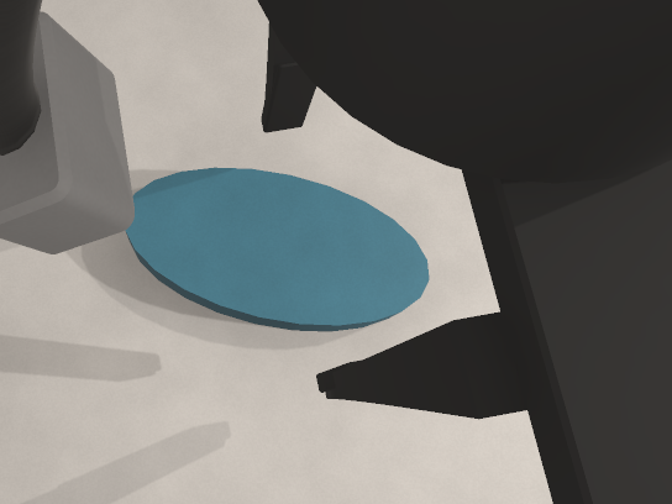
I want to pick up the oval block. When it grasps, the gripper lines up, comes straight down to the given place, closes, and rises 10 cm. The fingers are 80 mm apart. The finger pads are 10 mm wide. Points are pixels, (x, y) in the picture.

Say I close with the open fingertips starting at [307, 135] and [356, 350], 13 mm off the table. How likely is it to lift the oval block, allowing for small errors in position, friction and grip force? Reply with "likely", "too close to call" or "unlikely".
too close to call
